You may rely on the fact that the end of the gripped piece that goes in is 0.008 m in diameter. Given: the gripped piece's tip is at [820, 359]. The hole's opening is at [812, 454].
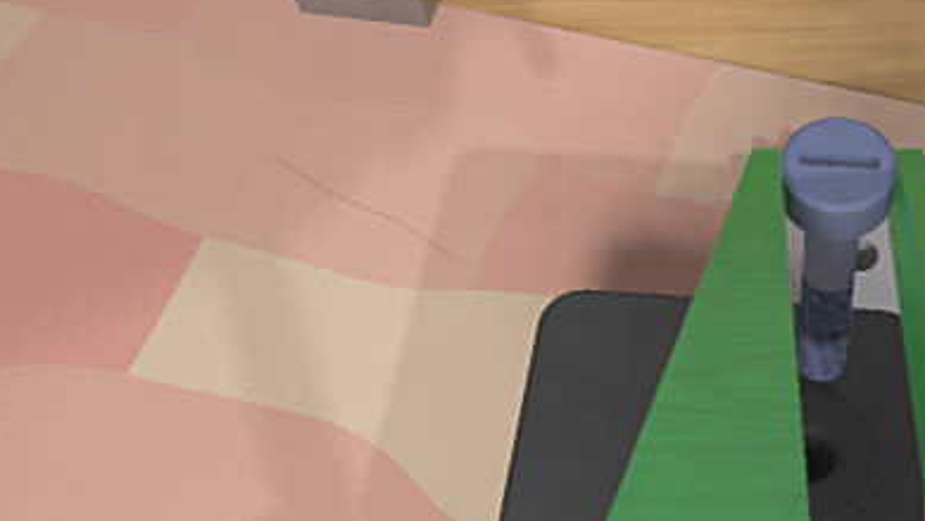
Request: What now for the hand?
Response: It's lined up and straight, so guide it straight in.
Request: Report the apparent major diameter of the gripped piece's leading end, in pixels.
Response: 48
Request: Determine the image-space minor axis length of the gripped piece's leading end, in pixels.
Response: 43
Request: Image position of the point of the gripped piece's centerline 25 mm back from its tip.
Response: [828, 280]
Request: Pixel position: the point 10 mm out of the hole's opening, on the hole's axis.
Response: [814, 431]
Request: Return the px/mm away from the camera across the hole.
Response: 5.2
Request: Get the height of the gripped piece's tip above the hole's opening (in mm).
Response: 37
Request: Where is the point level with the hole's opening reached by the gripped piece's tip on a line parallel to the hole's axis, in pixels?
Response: [811, 454]
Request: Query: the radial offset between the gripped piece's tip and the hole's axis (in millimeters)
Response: 0
